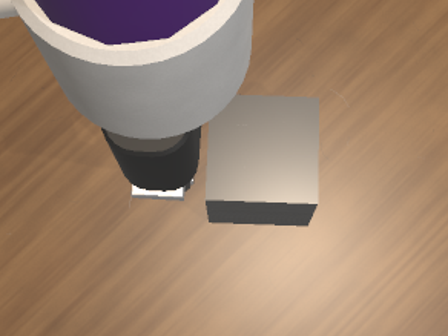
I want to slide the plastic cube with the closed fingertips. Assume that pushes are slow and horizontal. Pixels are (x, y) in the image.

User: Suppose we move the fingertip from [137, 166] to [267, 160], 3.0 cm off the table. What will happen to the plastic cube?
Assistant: It slides along with almost no turn.

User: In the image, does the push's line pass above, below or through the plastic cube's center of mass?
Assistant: Through it

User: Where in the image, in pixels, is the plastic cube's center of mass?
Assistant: [261, 163]
